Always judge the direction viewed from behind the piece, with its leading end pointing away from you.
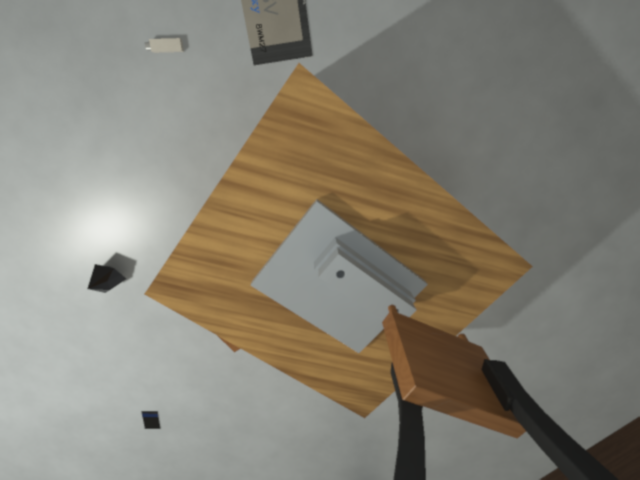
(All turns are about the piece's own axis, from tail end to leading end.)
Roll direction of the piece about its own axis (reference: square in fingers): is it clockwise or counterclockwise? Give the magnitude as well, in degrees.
26.1° clockwise

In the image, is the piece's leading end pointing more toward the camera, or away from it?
away
